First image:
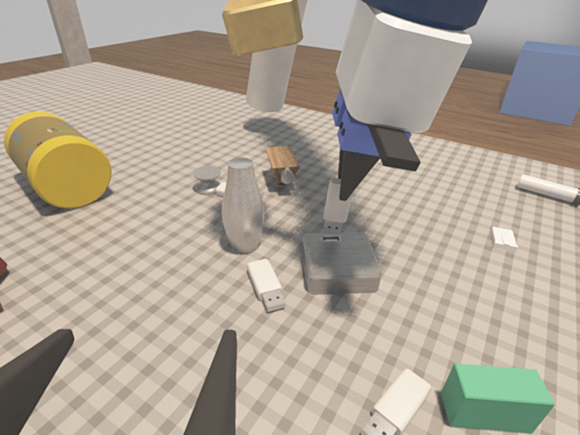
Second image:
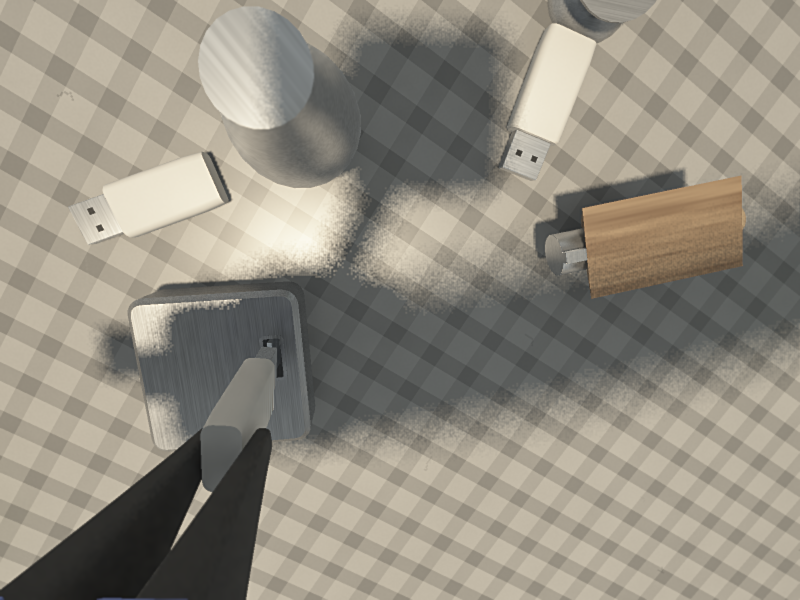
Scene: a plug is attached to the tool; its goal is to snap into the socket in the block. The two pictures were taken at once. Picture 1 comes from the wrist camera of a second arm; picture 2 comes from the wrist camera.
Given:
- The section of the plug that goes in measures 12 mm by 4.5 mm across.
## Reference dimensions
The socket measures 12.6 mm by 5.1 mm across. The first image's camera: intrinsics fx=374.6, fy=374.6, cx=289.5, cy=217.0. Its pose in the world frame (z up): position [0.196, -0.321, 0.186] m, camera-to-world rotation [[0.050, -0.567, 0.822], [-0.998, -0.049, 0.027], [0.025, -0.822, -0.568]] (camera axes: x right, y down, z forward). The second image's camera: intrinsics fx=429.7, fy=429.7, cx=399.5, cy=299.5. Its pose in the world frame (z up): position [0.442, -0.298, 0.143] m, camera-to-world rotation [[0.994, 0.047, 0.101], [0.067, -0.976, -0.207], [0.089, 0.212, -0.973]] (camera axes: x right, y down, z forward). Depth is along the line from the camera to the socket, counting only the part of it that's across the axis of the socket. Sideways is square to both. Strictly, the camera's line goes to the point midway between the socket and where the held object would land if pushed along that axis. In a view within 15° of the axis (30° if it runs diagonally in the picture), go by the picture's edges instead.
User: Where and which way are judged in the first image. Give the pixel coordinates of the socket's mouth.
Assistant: (331, 238)
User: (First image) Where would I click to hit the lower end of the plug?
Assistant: (331, 231)
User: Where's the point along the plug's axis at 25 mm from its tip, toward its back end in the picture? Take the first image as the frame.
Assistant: (337, 203)
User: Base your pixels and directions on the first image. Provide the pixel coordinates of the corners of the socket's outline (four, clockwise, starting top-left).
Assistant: (322, 236), (338, 236), (339, 240), (323, 240)
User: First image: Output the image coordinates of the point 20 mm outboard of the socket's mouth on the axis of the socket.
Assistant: (333, 216)
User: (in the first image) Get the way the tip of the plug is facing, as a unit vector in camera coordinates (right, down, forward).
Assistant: [-0.10, 0.81, 0.58]
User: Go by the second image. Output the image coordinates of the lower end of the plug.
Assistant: (268, 365)
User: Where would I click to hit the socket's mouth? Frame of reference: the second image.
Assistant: (273, 358)
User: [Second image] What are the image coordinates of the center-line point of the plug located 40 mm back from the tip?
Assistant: (225, 452)
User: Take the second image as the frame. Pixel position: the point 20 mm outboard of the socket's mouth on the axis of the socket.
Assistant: (258, 385)
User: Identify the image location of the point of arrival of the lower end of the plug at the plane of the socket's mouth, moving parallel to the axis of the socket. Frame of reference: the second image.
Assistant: (273, 358)
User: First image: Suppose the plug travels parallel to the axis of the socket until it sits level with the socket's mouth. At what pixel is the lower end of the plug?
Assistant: (331, 238)
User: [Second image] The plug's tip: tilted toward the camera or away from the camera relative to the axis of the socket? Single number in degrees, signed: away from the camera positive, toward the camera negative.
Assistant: -4
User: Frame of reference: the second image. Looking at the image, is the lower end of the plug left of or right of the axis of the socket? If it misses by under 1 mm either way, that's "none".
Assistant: none
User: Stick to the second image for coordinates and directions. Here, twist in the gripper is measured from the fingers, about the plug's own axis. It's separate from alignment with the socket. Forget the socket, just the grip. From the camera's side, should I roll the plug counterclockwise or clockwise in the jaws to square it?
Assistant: counterclockwise
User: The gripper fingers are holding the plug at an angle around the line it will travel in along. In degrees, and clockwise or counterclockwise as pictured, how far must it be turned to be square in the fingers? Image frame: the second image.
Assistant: 6 degrees, counterclockwise
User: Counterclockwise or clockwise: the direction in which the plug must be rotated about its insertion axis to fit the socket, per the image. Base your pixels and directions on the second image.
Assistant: counterclockwise
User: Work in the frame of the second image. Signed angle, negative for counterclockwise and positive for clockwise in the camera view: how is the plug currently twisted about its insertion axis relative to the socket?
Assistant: 8°
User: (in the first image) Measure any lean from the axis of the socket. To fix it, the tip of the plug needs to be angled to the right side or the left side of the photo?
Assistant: It needs to be angled to the right side.
